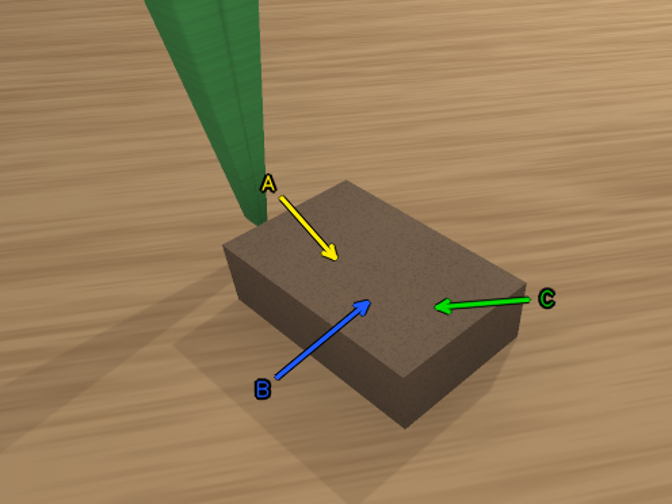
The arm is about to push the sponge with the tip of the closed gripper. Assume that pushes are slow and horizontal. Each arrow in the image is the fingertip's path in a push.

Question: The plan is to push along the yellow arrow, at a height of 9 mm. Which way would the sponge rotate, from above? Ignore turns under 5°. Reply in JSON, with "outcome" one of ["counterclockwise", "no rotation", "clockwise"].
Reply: {"outcome": "no rotation"}
